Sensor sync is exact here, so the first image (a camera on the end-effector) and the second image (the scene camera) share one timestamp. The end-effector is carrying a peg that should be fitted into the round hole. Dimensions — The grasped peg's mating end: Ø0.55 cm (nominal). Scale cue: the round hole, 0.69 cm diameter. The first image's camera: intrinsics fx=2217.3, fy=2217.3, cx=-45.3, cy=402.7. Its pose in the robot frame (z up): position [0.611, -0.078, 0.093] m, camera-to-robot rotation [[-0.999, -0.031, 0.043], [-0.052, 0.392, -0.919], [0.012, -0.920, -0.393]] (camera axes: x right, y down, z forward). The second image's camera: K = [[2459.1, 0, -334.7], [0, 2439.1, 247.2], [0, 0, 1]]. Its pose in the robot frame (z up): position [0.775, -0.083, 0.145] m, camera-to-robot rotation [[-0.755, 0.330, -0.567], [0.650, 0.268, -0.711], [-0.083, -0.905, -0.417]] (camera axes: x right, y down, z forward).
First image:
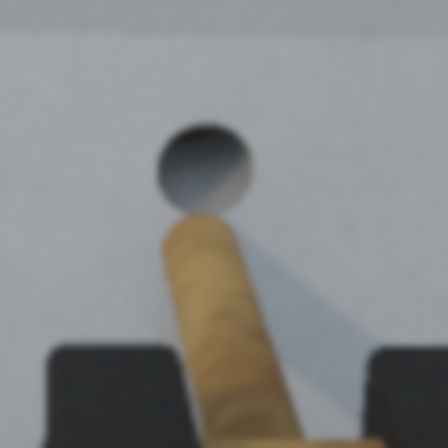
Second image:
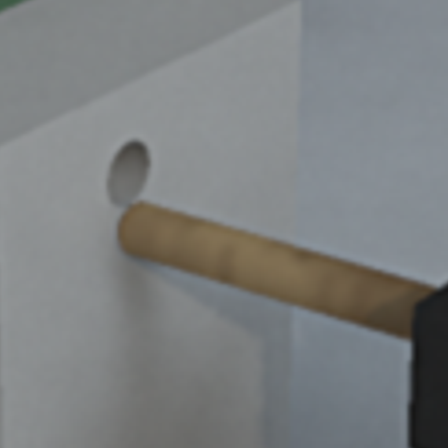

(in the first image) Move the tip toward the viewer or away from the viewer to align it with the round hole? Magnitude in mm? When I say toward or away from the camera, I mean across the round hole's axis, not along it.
5 mm toward
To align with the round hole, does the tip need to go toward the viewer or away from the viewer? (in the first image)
toward
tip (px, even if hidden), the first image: x=199, y=246
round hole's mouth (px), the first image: x=204, y=170
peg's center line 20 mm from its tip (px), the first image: x=229, y=351
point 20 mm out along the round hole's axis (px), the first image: x=236, y=266
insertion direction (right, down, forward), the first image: [0.01, -0.39, 0.92]
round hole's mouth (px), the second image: x=128, y=173
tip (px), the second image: x=129, y=225
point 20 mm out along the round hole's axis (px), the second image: x=304, y=223
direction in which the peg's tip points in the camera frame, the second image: [-0.68, -0.25, 0.68]
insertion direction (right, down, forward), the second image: [-0.68, -0.25, 0.68]
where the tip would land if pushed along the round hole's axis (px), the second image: x=128, y=225
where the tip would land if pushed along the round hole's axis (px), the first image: x=198, y=246
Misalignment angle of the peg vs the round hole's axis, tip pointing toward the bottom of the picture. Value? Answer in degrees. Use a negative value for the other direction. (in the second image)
0
